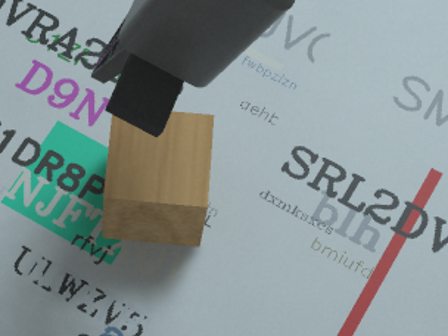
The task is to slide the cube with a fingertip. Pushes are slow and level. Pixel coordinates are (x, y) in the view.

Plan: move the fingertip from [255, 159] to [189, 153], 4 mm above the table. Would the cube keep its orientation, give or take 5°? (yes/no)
no
